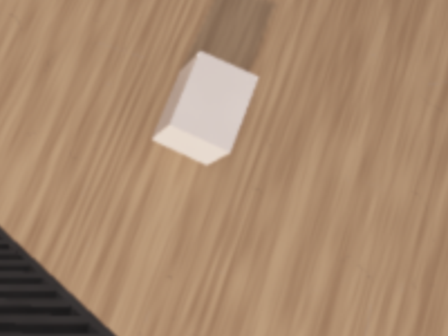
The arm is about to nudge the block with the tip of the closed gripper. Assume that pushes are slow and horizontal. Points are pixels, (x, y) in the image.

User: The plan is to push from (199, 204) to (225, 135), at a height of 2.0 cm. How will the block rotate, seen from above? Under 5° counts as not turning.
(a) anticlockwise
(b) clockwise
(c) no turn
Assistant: a
